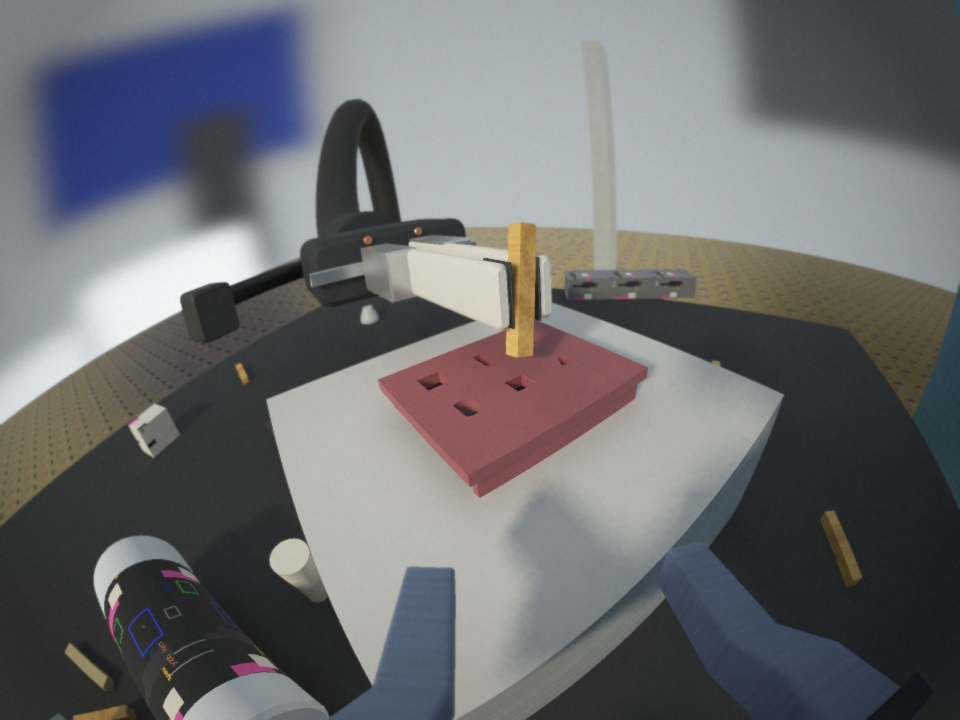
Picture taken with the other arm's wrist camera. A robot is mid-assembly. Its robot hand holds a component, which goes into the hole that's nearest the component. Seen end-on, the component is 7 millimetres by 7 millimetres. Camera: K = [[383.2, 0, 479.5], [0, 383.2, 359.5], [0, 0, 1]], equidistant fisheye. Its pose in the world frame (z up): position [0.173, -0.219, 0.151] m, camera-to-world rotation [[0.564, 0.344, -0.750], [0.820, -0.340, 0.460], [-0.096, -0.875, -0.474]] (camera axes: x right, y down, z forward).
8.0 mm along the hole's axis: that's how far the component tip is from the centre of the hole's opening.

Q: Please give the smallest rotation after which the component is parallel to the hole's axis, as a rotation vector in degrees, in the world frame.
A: [14, 10, 0]

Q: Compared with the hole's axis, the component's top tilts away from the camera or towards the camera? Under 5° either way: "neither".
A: away

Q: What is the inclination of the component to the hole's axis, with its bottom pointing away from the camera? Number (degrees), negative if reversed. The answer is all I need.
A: -17

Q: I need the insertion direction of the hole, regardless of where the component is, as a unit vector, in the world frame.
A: [0.00, 0.00, -1.00]

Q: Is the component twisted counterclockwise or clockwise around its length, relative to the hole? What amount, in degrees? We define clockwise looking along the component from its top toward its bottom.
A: 2° clockwise

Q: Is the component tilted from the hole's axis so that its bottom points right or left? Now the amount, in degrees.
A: 5° left

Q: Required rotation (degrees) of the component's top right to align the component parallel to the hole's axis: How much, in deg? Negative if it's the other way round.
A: -5

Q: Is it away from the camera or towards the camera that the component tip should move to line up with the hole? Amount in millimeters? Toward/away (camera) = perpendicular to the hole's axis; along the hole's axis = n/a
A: 5.4 mm towards

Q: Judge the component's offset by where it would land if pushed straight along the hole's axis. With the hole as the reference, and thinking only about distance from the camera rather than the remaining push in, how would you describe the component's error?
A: Further from the camera than the target

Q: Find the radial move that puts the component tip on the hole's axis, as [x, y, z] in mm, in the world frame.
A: [4.1, -3.5, 0.0]

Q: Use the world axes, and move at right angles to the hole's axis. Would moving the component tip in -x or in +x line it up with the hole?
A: +x

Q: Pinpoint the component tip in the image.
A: (519, 355)

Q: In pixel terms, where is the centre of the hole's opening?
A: (520, 382)

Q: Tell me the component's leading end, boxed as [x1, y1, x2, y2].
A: [507, 353, 530, 358]

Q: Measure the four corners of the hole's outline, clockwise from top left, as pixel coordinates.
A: (504, 382), (521, 374), (535, 382), (518, 391)

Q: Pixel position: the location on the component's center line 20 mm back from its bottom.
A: (520, 301)

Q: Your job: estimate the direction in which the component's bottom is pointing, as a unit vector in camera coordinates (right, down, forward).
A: [-0.01, 0.98, 0.21]

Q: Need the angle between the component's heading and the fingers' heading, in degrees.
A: 82

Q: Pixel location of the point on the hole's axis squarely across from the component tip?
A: (519, 363)

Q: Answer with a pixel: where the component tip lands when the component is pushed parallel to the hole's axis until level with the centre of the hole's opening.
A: (520, 374)
